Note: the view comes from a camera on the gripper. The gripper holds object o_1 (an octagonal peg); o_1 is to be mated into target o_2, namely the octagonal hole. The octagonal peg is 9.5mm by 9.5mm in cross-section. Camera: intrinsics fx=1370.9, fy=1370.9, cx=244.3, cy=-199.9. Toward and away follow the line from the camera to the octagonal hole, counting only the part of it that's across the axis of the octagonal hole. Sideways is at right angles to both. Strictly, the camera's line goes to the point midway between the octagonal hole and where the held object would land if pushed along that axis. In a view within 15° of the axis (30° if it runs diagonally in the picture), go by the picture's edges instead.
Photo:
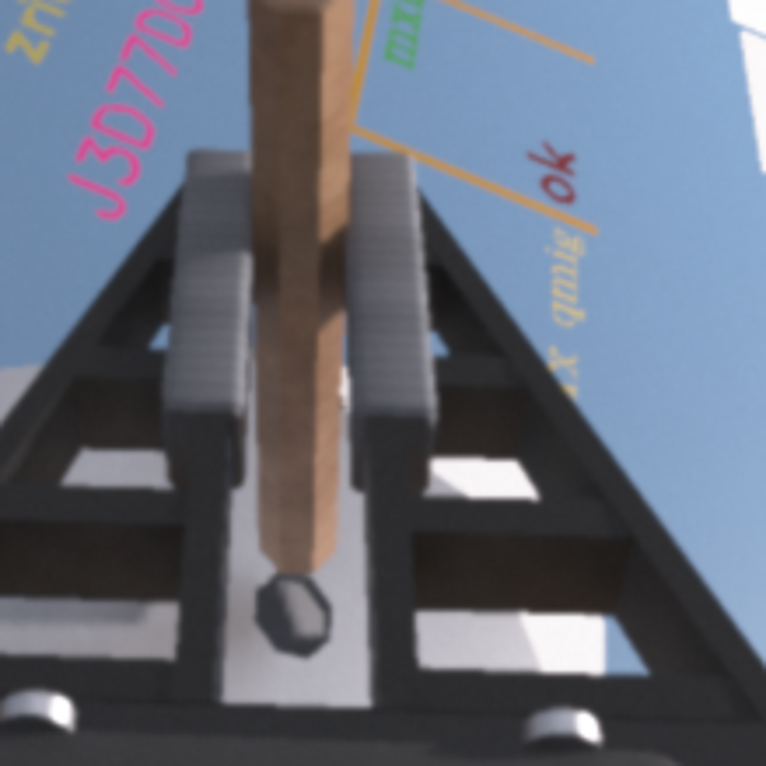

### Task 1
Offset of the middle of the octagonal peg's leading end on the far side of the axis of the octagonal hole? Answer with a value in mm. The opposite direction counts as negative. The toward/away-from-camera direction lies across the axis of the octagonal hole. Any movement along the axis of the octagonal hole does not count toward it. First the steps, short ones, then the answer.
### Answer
Leading end at [297, 536], octagonal hole at [293, 612]
Gap along the axis ≈ 10.6 mm
Pushed straight in, it lands at [268, 578]
Its miss has a component of 7.5 px away from the camera
Scale that way ≈ 7.24 px/mm
Offset = 7.5 / 7.24 = 1.0 mm
Final answer: 1.0
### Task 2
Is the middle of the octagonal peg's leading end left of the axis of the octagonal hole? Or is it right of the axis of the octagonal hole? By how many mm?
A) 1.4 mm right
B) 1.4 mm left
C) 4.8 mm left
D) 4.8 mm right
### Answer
C
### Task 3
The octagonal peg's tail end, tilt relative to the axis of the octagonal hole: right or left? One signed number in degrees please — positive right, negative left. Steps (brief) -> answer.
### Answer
Leading end at [297, 536]
50 mm back along its center line: [299, 267]
If it were straight, that would be at [464, 297]
The difference has a component of 148.2 px left
At about 10.0 px/mm, that's 148.2 / 10.0 = 14.8 mm
Its tail end leans asin(14.8 / 50) = 17° that way, so its leading end points right
Final answer: -17
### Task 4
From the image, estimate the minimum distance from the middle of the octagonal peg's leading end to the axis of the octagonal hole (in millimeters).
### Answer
4.9 mm
